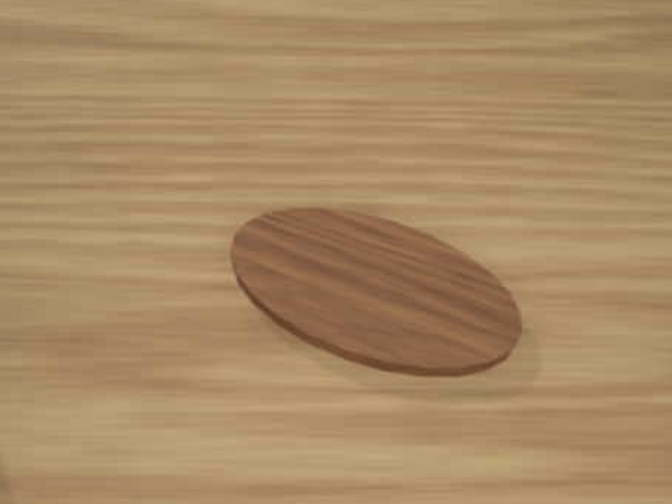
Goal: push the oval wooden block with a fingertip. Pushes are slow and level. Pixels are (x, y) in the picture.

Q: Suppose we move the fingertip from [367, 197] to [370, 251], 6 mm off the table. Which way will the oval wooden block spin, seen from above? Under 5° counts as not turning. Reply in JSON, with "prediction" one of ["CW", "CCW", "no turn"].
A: {"prediction": "no turn"}
